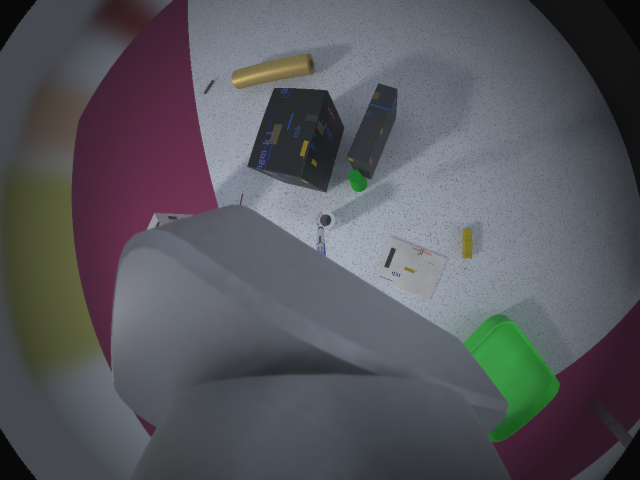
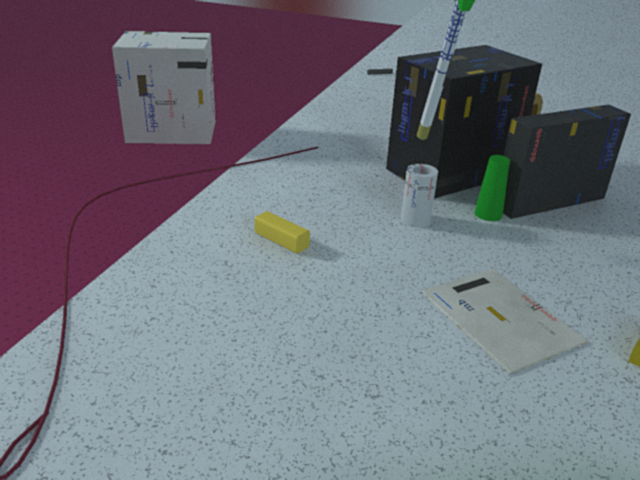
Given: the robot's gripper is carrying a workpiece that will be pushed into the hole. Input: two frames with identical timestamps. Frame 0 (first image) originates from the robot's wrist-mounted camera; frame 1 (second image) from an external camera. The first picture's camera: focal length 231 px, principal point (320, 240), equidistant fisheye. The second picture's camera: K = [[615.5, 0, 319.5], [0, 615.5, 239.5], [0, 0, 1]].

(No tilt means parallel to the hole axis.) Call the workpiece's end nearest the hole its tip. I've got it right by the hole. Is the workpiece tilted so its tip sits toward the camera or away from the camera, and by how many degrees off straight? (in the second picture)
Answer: Tip away from the camera, 17.7°
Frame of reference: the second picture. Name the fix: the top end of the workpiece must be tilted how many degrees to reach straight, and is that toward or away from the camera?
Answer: 17.7 degrees away from the camera
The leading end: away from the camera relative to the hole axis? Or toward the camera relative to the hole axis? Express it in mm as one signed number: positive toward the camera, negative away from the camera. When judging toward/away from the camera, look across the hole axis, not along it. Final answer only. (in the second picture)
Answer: 10.1
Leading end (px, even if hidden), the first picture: (320, 229)
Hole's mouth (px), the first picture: (325, 220)
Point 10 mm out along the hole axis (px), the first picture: (323, 219)
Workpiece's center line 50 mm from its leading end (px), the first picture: (320, 242)
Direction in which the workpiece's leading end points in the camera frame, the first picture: [0.00, -0.24, 0.97]
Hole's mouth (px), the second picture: (422, 170)
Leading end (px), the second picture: (421, 136)
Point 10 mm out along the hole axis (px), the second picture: (424, 157)
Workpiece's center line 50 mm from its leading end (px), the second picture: (440, 74)
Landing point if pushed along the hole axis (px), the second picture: (416, 175)
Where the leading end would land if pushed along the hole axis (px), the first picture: (327, 229)
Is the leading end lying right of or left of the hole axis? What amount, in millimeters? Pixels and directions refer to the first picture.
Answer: Right, 2.3 mm
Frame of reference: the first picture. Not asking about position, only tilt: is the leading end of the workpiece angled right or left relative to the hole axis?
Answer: Left
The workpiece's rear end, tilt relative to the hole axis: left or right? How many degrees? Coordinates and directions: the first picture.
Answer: Right, 15.4°
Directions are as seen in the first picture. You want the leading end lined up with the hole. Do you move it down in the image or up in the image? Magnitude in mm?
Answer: Up, 10.4 mm
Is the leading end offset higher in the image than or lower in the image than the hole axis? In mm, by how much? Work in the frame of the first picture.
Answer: Lower, 10.4 mm
